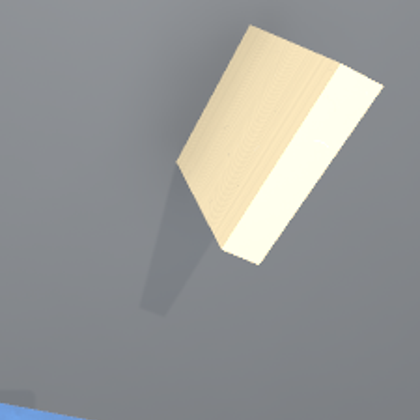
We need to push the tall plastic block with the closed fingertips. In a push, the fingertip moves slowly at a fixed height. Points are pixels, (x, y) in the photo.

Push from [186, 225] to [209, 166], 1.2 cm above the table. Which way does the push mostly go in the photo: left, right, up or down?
up

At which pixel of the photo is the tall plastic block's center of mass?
[254, 133]

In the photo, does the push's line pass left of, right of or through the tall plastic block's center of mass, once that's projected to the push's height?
Through it

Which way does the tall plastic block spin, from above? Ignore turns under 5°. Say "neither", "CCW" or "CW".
neither
